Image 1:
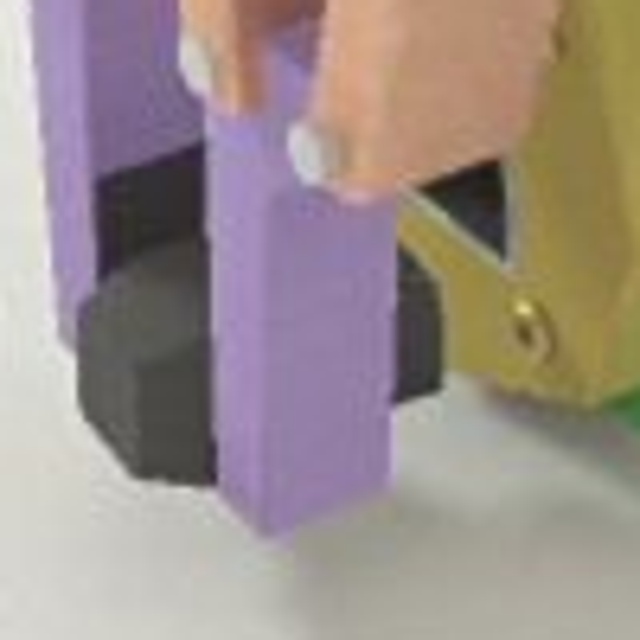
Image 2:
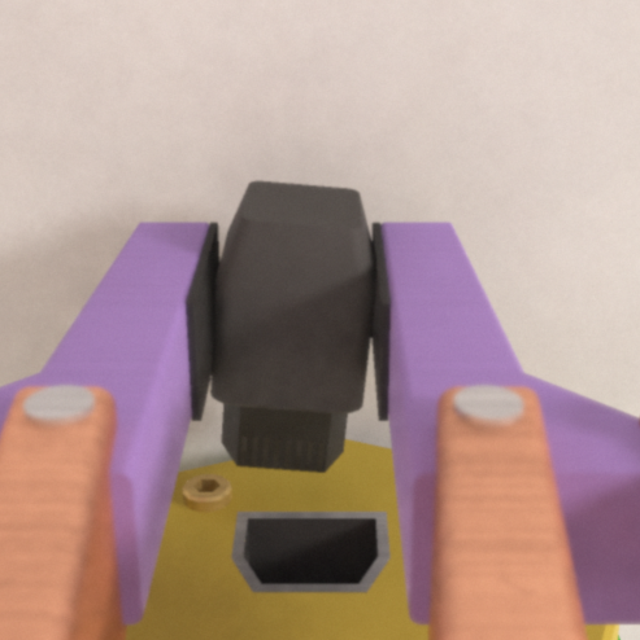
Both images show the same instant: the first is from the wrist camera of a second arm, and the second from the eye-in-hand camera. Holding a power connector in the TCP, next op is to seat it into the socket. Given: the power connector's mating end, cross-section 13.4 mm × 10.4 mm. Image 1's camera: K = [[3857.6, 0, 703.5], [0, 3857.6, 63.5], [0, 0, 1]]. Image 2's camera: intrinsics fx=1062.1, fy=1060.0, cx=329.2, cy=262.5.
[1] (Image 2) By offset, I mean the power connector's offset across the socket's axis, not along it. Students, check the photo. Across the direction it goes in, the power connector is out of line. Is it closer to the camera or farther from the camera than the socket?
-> Farther
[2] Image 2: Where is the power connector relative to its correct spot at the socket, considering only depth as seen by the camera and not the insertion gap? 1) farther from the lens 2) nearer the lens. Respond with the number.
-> 1
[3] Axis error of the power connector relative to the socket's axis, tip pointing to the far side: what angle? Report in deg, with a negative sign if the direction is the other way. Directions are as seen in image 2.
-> 2
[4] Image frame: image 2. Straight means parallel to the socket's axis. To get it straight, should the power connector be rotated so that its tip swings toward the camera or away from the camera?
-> Toward the camera
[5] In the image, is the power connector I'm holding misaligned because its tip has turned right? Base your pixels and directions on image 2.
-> No
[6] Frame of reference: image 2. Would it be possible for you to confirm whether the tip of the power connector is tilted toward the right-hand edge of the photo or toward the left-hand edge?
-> It is tilted toward the left-hand edge.
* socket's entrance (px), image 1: (461, 172)
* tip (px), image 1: (408, 301)
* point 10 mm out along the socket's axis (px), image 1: (363, 209)
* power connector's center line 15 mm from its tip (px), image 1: (251, 348)
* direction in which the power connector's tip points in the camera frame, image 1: [0.84, -0.23, 0.49]
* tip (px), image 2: (282, 443)
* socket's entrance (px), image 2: (311, 549)
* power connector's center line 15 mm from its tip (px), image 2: (293, 322)
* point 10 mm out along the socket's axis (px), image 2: (310, 468)
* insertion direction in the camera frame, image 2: [0.00, 0.93, 0.37]
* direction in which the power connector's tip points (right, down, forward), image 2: [-0.09, 0.91, 0.39]
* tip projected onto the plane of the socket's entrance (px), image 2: (283, 502)
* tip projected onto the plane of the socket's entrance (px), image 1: (481, 272)
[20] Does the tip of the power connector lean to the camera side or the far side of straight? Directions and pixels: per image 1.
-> It leans to the camera side, by 3°.
